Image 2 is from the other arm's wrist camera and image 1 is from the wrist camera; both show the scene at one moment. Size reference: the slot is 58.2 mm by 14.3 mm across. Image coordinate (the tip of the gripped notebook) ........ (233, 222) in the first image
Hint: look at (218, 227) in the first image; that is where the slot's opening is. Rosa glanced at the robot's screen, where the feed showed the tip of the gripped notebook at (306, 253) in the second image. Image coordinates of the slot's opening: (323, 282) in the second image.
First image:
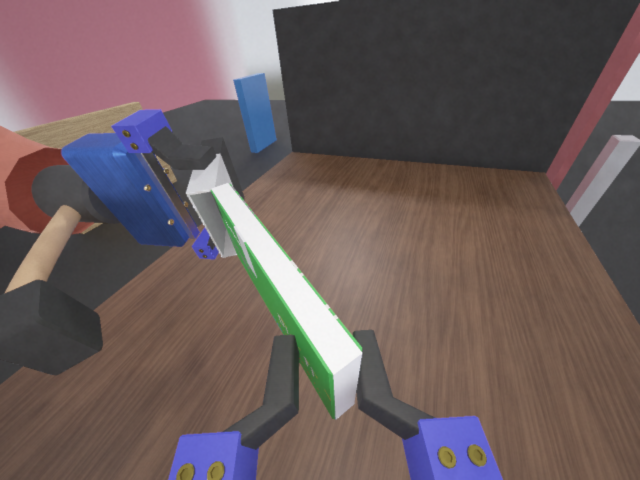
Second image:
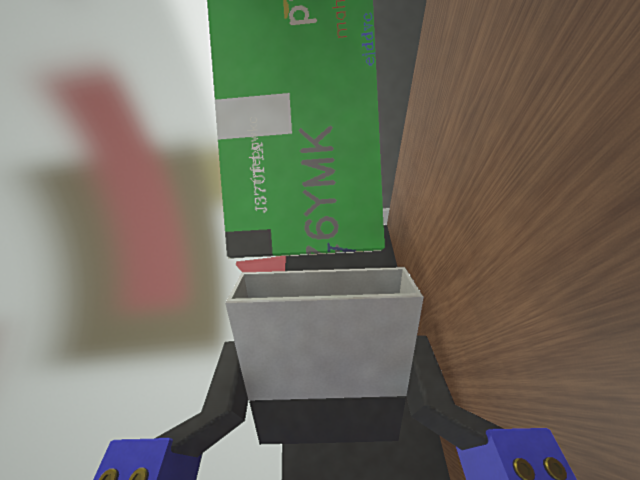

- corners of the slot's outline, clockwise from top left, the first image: (189, 195), (213, 191), (241, 252), (223, 256)
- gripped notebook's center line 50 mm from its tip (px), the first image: (264, 268)
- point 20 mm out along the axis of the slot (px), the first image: (216, 248)
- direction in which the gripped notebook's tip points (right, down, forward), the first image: [-0.55, -0.55, 0.63]
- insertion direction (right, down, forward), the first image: [-0.21, -0.69, 0.69]
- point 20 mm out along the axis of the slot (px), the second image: (321, 228)
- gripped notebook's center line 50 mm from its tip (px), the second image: (297, 117)
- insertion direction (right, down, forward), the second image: [0.03, 0.91, 0.42]
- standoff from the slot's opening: 5.1 mm
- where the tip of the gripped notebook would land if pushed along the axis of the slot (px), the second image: (307, 265)
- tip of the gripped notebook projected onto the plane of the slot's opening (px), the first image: (233, 217)
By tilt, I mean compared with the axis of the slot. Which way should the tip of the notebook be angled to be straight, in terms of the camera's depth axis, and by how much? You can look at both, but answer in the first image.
Toward the camera, 10°
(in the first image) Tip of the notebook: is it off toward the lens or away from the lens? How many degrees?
Away from the lens, 10°
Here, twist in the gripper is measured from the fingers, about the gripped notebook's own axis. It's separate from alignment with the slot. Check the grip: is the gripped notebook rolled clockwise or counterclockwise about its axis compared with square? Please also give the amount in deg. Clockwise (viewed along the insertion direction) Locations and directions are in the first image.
counterclockwise, 1 degree
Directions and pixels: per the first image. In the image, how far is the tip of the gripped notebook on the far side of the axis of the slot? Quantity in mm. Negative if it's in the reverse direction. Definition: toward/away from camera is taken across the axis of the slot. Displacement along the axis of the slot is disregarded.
-10.3
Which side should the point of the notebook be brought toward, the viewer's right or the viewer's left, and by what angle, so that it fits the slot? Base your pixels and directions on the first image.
The viewer's right, 19°
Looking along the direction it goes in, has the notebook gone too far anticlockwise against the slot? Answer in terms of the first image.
No
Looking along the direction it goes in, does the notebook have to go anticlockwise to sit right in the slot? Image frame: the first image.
Yes
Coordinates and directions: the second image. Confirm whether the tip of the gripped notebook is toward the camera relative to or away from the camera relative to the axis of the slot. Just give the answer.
away
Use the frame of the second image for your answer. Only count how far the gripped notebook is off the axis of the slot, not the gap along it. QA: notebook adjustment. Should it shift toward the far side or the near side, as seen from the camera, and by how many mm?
Near side, 12.6 mm
